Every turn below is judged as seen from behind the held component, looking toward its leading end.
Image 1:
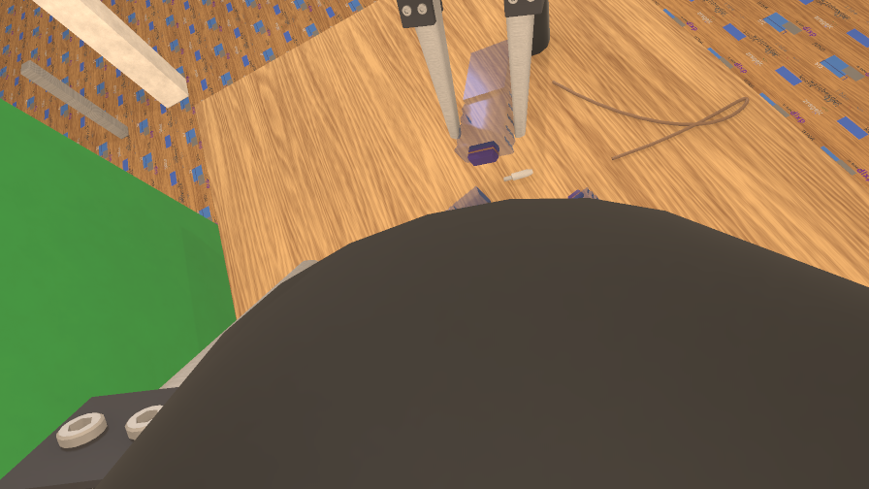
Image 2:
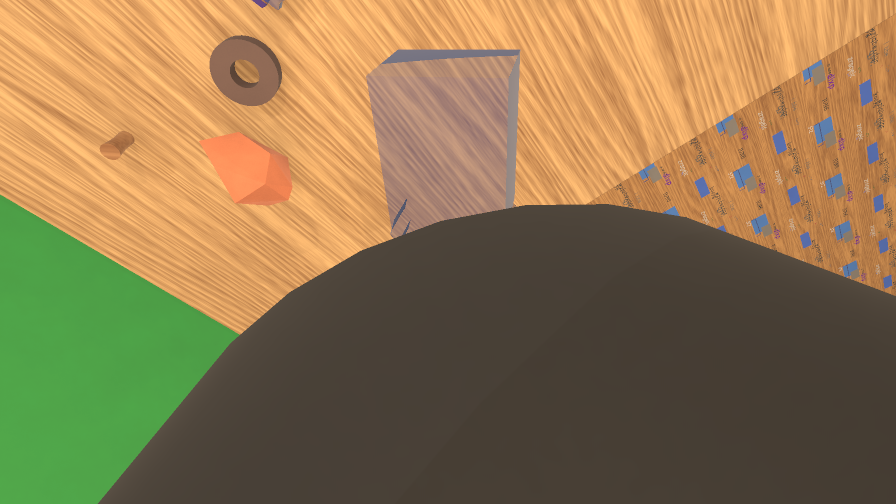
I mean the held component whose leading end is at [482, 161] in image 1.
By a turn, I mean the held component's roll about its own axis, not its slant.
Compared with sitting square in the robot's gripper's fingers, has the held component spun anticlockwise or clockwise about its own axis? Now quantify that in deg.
clockwise, 18.7°

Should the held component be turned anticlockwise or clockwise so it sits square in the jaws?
anticlockwise

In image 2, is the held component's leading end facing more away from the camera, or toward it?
away

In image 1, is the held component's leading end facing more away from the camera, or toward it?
toward
